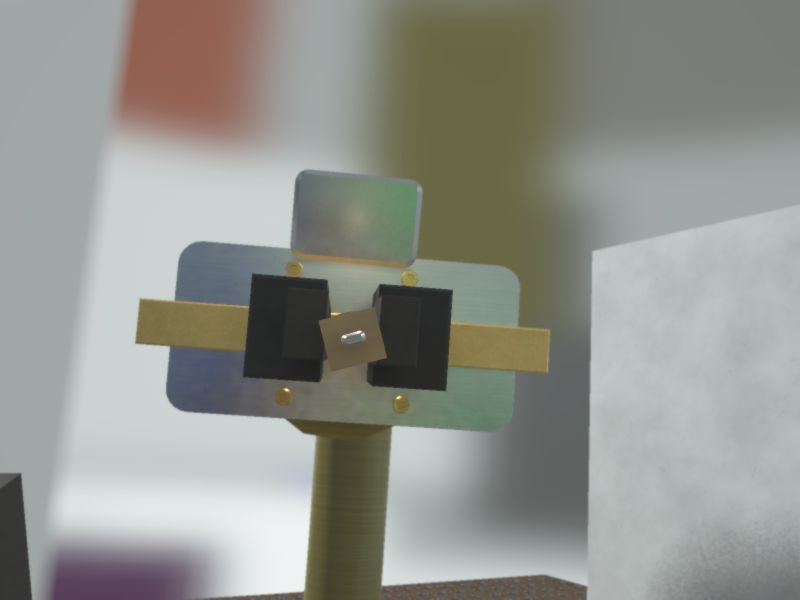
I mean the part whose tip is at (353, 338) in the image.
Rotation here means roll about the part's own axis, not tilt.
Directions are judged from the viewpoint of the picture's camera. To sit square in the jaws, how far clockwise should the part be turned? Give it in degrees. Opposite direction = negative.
18.3

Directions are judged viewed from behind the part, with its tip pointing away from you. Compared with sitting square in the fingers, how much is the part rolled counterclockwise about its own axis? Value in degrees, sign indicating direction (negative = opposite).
-18.3
